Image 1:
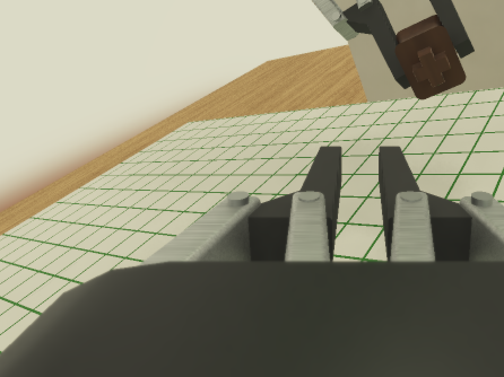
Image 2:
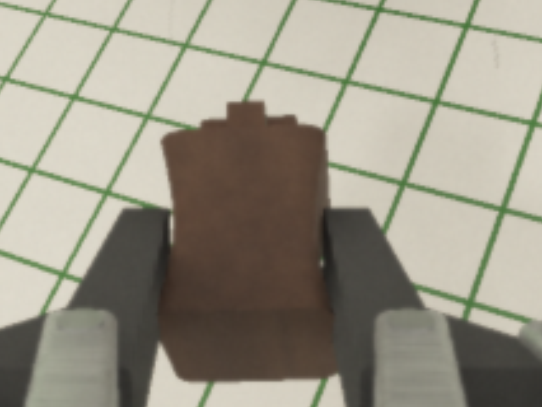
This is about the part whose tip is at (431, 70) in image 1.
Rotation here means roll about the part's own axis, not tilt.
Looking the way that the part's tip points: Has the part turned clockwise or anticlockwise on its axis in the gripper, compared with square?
anticlockwise
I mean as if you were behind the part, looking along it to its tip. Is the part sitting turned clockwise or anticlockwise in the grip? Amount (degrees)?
anticlockwise, 6°
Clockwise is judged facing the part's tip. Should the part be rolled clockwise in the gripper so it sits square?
no
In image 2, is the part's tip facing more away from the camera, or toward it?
away
